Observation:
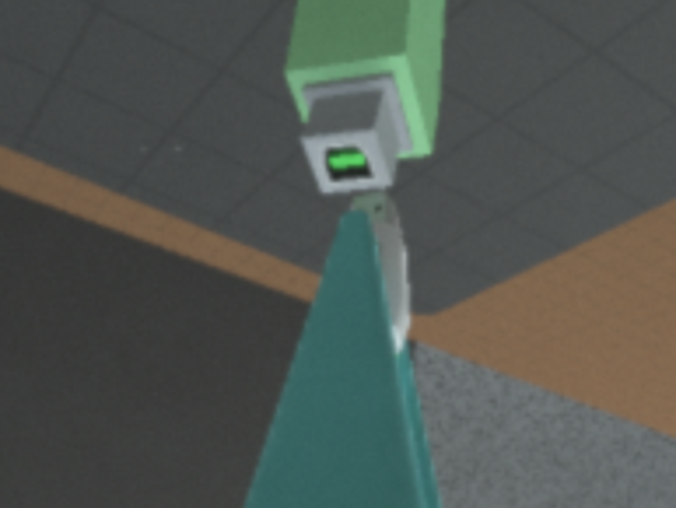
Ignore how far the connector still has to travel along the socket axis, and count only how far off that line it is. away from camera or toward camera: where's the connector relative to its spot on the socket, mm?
away from camera, 2.5 mm
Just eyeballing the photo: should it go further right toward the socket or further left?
It should go further left.
